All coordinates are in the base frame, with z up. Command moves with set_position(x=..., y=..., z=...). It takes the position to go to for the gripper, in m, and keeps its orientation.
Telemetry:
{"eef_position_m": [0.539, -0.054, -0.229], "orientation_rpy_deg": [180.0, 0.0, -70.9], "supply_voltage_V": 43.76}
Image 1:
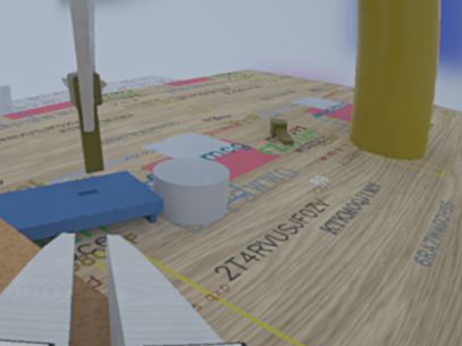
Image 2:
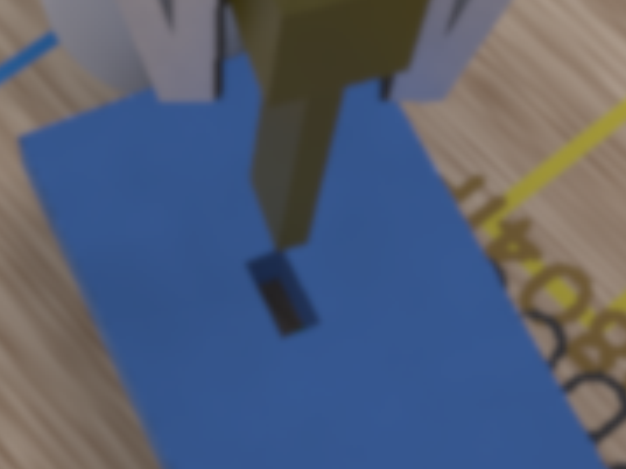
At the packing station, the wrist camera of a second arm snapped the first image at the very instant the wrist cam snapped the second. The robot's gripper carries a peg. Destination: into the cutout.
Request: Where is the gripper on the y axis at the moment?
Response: -0.054 m

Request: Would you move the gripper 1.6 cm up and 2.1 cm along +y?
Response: set_position(x=0.539, y=-0.033, z=-0.213)
